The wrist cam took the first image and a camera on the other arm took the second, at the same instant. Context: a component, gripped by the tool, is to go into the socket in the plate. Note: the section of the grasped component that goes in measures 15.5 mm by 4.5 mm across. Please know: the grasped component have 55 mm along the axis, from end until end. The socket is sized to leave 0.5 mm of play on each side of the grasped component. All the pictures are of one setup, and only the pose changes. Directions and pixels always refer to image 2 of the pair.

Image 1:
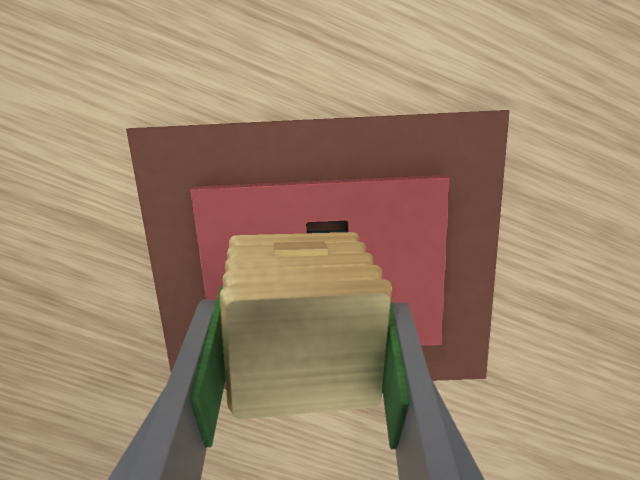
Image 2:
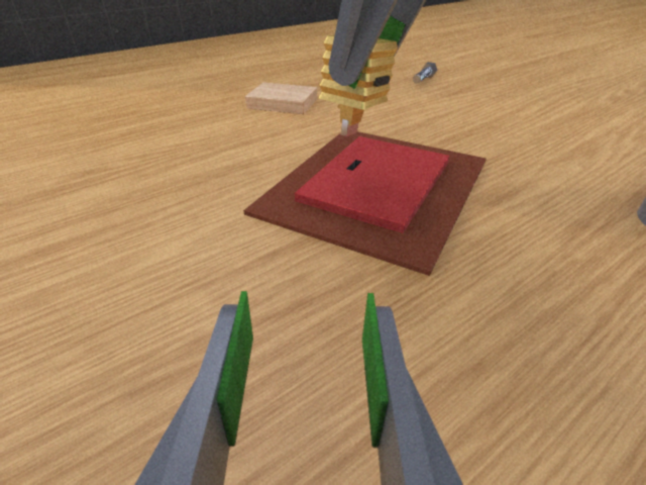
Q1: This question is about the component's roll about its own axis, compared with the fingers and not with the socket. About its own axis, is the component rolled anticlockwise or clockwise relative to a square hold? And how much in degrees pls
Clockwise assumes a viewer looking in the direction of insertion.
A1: 0°
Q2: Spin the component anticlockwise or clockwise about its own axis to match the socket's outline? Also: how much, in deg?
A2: Anticlockwise, 4°
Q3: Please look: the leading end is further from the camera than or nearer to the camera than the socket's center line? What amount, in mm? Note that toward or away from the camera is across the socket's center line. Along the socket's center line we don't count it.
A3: Nearer, 11.9 mm

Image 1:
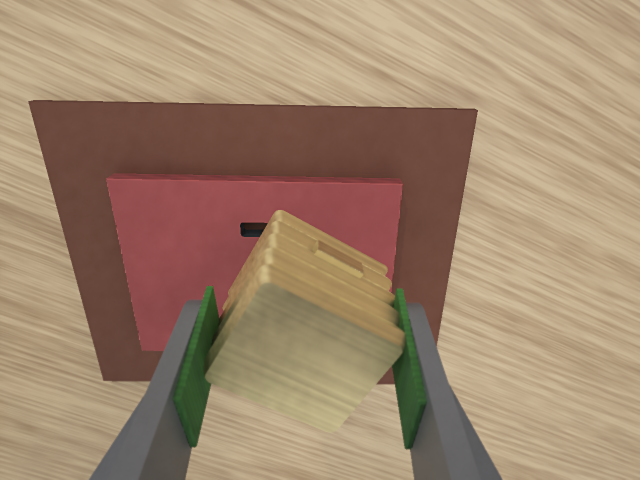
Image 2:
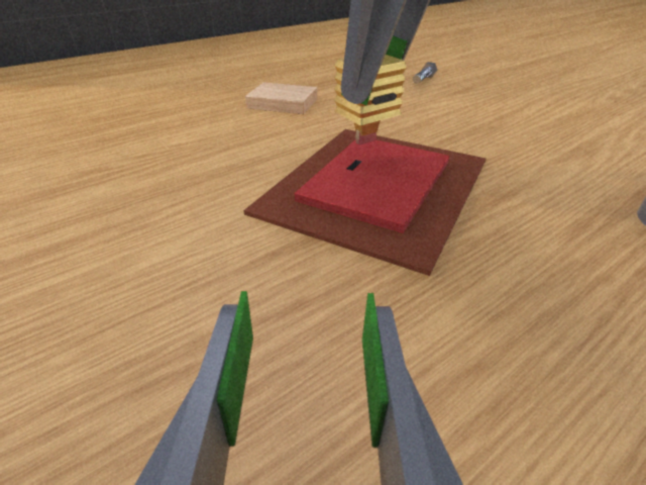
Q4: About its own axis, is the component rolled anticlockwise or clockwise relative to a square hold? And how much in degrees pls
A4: Clockwise, 29°
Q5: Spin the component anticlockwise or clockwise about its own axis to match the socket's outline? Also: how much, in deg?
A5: Anticlockwise, 29°
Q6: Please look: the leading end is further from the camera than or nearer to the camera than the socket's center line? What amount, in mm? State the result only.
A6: Further, 14.3 mm

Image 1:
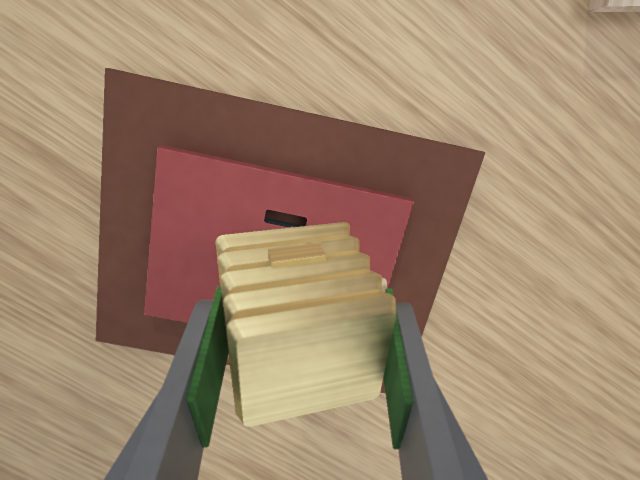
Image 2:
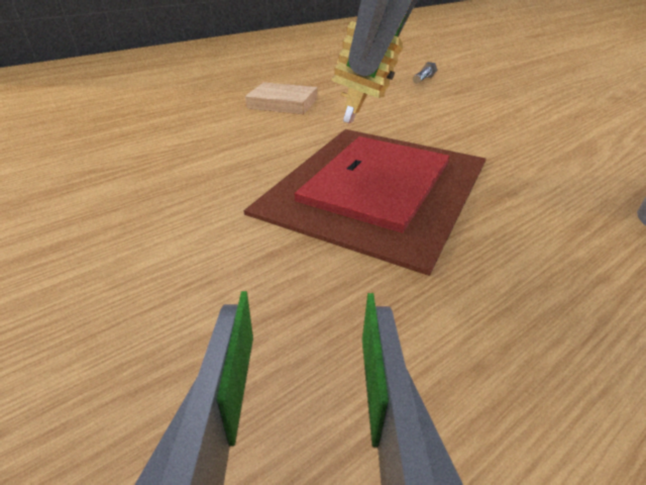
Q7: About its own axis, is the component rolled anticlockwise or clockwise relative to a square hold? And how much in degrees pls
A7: Clockwise, 2°
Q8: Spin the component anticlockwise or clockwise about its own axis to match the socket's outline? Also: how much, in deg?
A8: Clockwise, 11°
